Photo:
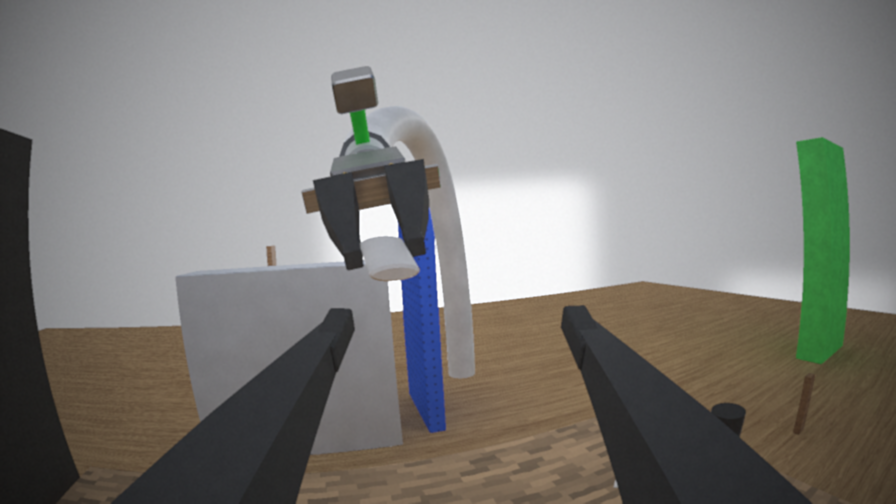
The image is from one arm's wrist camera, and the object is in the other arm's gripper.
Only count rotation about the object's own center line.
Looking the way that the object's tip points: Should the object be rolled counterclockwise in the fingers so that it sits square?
no
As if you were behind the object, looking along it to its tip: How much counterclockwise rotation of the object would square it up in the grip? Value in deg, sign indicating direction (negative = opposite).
-10
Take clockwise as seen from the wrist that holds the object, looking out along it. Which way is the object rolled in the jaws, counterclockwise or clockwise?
counterclockwise
